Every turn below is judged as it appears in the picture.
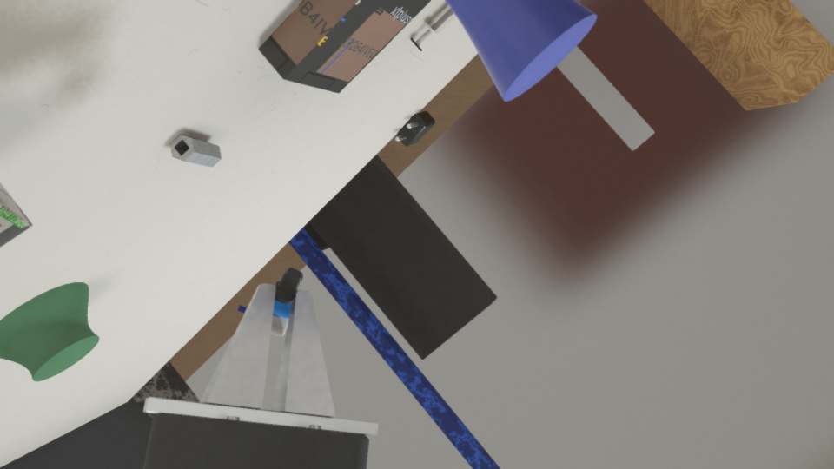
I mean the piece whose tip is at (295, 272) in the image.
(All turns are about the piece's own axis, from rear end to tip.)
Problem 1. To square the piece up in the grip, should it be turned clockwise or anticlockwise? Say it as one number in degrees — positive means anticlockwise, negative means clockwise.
17
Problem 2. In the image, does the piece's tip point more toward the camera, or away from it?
Toward
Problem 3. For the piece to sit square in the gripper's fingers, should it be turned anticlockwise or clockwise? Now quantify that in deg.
17° anticlockwise
